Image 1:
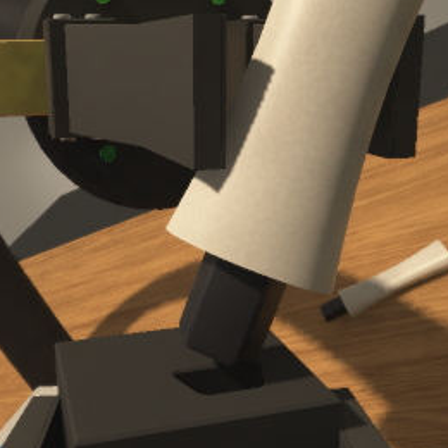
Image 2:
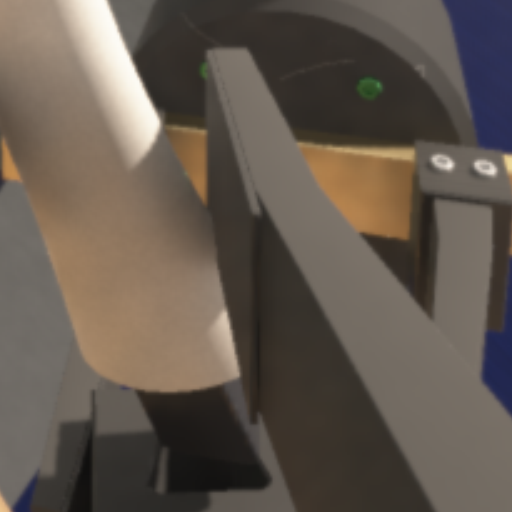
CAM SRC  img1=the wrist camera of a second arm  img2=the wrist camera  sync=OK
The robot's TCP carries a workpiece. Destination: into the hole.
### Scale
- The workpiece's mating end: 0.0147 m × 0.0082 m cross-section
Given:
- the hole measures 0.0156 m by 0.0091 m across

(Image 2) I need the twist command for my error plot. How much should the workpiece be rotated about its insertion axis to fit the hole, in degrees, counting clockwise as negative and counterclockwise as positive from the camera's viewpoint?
29°
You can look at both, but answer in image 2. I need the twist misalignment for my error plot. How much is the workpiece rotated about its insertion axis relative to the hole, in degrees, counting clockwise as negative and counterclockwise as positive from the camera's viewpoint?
-29°
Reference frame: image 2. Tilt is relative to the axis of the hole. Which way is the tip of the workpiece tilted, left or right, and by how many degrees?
Right, 21 degrees
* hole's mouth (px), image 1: (225, 377)
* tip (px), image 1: (212, 351)
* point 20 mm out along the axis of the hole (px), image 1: (224, 262)
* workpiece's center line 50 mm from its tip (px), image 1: (323, 61)
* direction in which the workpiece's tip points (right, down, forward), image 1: [-0.34, 0.93, 0.11]
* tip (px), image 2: (220, 432)
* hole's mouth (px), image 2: (205, 457)
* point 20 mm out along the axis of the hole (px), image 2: (205, 327)
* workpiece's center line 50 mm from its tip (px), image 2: (71, 114)
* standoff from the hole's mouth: 4.6 mm
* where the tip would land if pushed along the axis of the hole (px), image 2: (220, 461)
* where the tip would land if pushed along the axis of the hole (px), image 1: (212, 376)
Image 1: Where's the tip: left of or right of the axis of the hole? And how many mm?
left, 2.1 mm
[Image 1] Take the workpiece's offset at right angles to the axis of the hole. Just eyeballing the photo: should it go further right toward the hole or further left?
It should go further right.
